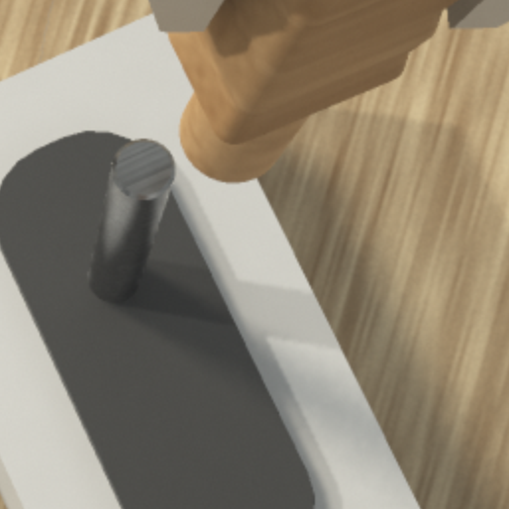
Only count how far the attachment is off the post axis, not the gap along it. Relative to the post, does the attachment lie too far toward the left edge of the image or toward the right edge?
It lies too far toward the right edge.
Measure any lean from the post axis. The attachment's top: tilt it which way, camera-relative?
Toward the camera.
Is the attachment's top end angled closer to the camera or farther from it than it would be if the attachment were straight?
It's angled farther from the camera.
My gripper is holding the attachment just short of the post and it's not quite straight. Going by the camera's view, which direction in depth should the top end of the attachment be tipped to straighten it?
Toward the camera
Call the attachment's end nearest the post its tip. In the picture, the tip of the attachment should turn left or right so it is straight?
right
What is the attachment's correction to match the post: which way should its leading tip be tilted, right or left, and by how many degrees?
Right, 4.8 degrees
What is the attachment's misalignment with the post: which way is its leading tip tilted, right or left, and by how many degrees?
Left, 4.8 degrees
